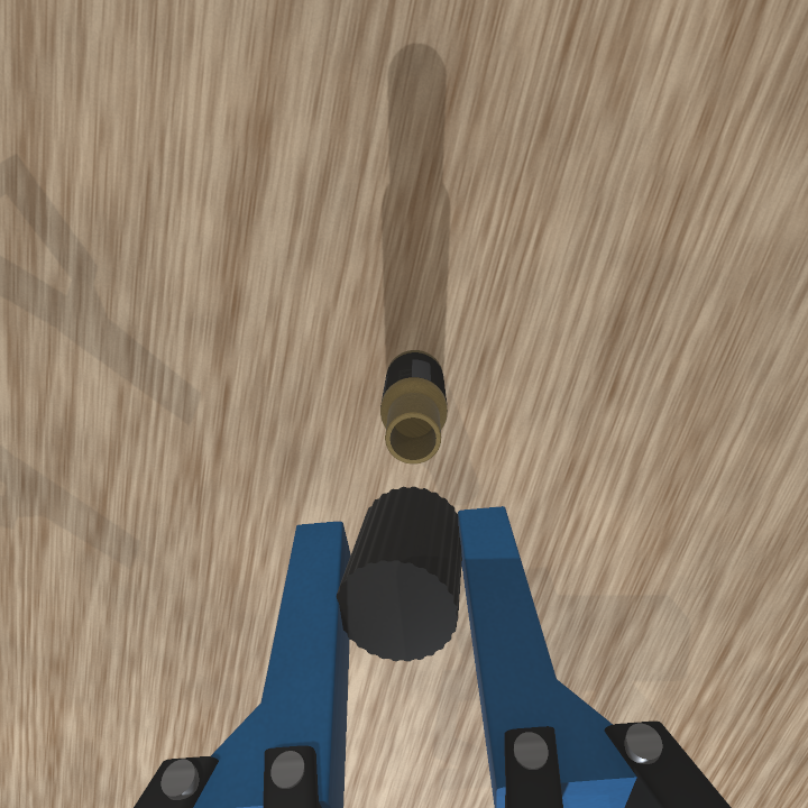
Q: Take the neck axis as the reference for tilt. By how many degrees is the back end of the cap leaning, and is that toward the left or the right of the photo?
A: 6°, toward the left.
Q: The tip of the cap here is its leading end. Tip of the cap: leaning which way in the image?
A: Right
